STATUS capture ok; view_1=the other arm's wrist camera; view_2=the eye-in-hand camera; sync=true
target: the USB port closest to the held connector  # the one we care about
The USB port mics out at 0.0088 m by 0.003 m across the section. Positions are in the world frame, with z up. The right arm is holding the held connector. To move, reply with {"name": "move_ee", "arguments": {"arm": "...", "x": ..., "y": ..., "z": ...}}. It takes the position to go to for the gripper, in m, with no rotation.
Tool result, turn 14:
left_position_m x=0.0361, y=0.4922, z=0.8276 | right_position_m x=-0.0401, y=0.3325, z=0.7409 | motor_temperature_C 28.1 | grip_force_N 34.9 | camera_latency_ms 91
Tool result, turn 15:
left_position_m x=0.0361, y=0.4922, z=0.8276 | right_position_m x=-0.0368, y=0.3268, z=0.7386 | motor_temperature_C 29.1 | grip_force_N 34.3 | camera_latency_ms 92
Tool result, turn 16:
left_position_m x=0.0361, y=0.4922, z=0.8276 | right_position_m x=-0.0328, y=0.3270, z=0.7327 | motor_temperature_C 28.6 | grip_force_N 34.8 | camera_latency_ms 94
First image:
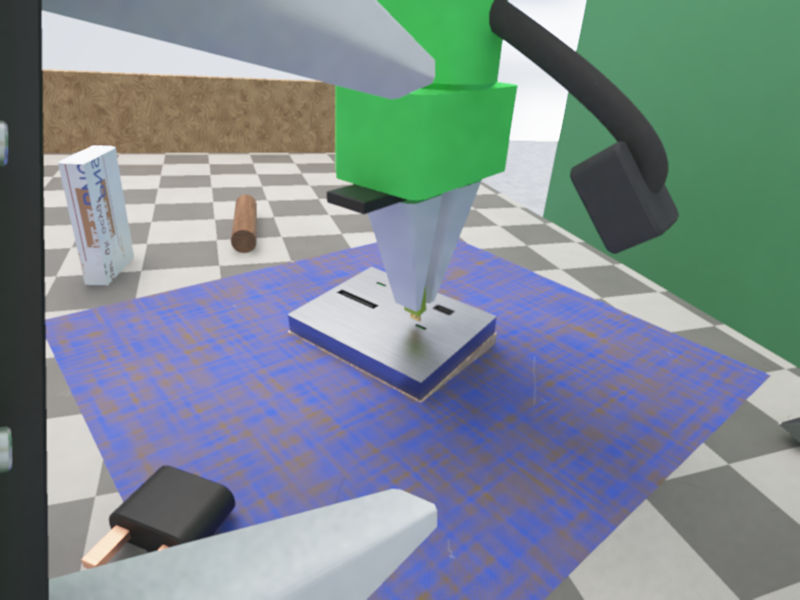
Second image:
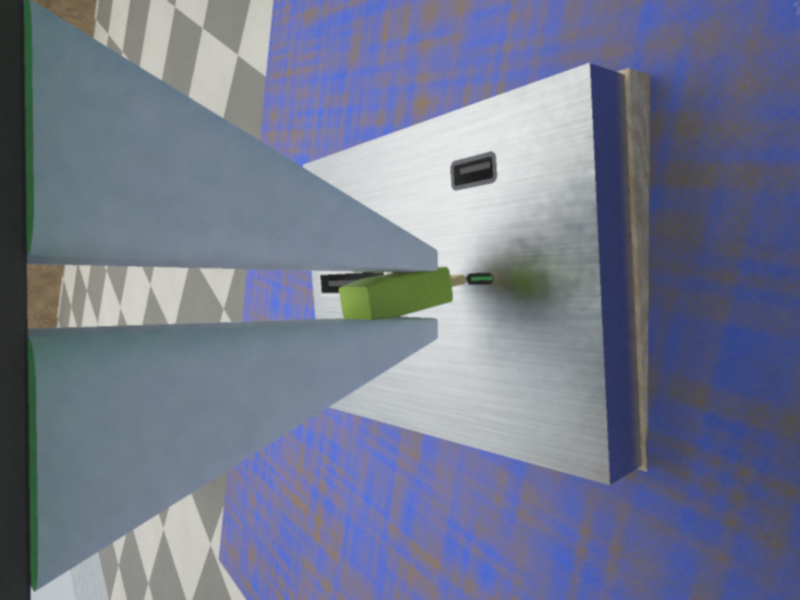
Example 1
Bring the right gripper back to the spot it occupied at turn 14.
{"name": "move_ee", "arguments": {"arm": "right", "x": -0.0401, "y": 0.3325, "z": 0.7409}}
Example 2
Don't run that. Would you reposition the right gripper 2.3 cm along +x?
{"name": "move_ee", "arguments": {"arm": "right", "x": -0.0098, "y": 0.3270, "z": 0.7327}}
